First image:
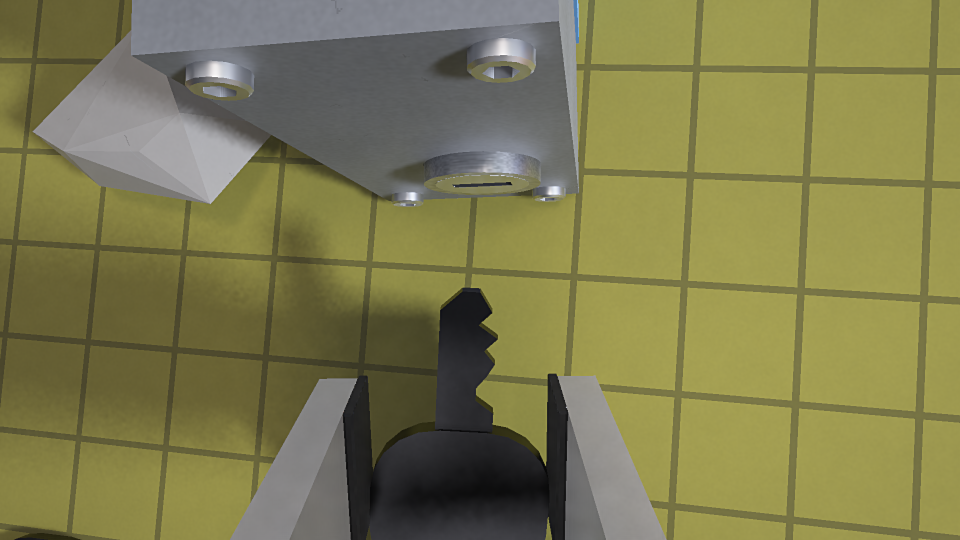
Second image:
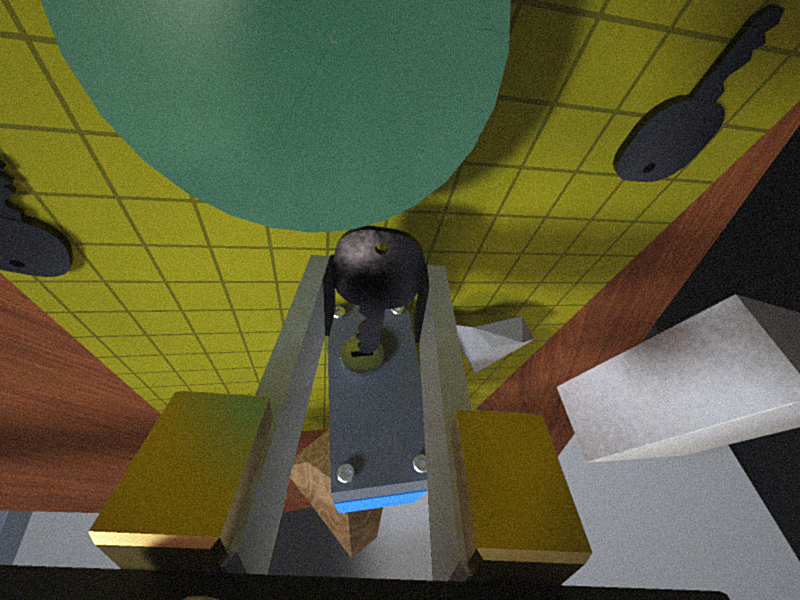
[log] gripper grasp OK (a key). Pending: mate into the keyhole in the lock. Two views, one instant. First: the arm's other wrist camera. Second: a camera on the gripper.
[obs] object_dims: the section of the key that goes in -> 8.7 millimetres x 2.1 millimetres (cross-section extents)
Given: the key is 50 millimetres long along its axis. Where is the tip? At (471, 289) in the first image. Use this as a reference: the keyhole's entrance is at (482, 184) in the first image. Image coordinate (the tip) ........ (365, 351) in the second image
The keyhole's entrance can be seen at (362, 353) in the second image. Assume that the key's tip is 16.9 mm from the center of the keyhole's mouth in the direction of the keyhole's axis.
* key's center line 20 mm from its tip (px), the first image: (464, 415)
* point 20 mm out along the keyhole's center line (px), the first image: (483, 311)
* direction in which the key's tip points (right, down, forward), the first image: [0.06, -0.96, -0.26]
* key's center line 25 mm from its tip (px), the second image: (373, 297)
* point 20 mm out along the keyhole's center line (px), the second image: (362, 329)
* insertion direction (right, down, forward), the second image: [-0.09, 0.57, 0.82]
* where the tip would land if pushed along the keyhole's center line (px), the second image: (364, 369)
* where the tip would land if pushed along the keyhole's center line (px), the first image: (470, 175)

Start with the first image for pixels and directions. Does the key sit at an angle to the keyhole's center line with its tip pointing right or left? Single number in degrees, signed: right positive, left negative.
4

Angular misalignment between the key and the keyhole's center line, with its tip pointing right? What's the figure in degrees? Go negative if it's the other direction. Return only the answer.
4

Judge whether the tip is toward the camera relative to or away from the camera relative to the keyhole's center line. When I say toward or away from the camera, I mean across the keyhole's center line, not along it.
toward

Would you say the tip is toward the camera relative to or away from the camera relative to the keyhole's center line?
toward

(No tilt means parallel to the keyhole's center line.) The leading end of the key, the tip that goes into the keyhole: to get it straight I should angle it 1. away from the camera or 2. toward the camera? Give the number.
1

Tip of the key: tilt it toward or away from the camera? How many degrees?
Away, 19°

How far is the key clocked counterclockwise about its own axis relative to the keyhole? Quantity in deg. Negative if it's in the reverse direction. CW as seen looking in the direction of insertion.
-10

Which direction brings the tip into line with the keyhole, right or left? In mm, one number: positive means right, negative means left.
2
